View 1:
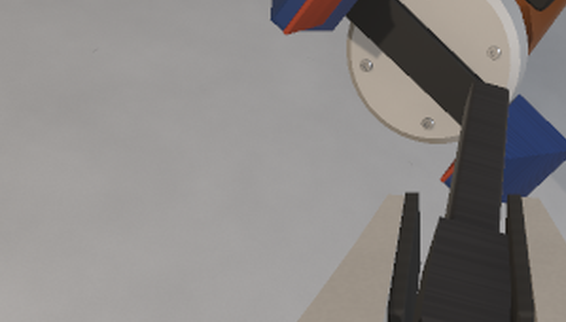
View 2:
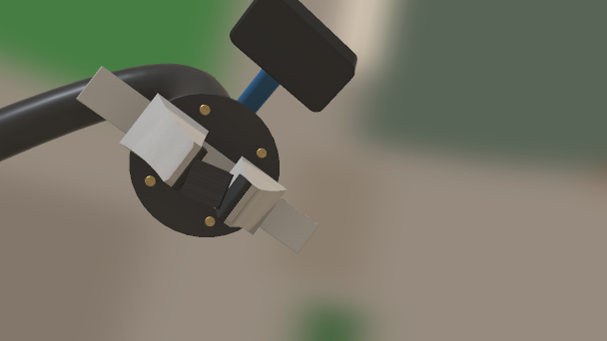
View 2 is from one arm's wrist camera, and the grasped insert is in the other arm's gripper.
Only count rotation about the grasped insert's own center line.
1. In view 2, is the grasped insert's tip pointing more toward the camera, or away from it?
toward
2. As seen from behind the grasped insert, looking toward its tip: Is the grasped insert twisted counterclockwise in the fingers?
no
